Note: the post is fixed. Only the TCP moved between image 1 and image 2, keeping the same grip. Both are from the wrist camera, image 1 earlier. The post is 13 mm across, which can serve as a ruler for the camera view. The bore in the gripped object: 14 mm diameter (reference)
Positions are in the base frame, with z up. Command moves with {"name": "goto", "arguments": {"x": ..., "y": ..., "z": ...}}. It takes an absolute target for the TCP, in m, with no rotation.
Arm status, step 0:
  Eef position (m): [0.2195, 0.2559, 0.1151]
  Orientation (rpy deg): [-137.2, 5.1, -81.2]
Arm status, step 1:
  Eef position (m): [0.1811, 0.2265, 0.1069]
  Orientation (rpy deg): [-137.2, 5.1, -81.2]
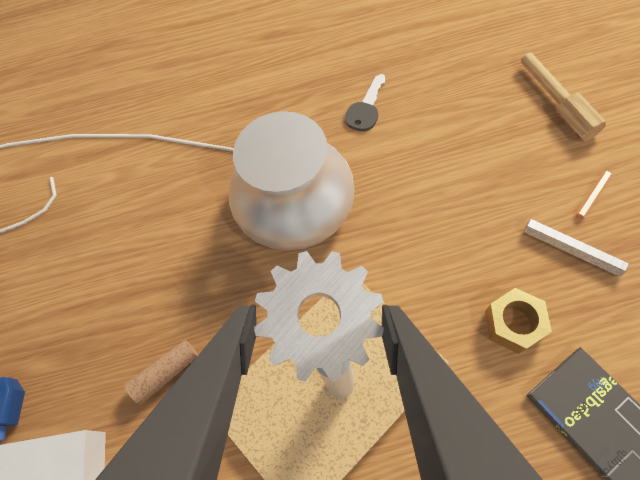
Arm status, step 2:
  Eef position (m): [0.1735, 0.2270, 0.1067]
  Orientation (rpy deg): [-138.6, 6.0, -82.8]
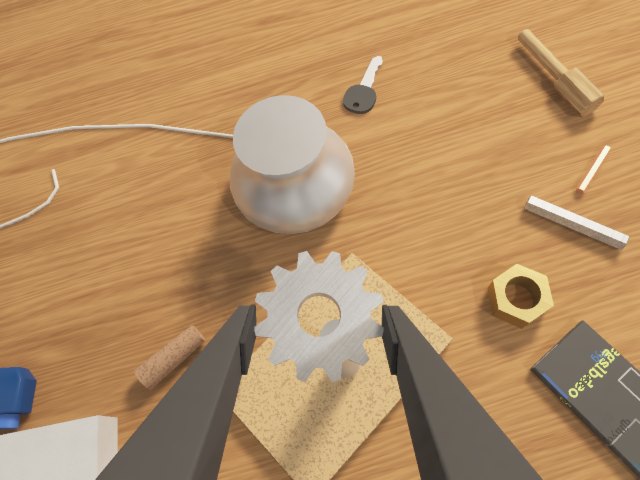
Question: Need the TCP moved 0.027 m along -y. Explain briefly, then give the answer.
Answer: Now at [0.1735, 0.2270, 0.1067]
Move by [0.0000, -0.0270, 0.0000]
x: 0.1735 + 0.0000 = 0.1735
y: 0.2270 - 0.0270 = 0.2000
z: 0.1067 + 0.0000 = 0.1067
=> {"name": "goto", "arguments": {"x": 0.1735, "y": 0.2000, "z": 0.1067}}
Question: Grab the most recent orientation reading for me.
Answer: [-138.6, 6.0, -82.8]
